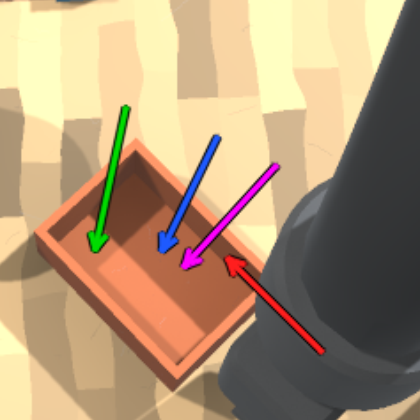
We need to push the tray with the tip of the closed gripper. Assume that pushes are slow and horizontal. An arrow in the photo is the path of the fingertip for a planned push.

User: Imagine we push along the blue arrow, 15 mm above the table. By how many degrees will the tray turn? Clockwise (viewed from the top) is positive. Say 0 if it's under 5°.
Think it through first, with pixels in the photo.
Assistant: The push goes from [216, 137] to [162, 249].
In the photo, it goes mostly down.
The center of mass is at [153, 267].
The push's line passes through the center of mass.
Pushing down, through the center of mass, slides it with almost no turn.
Answer: 0
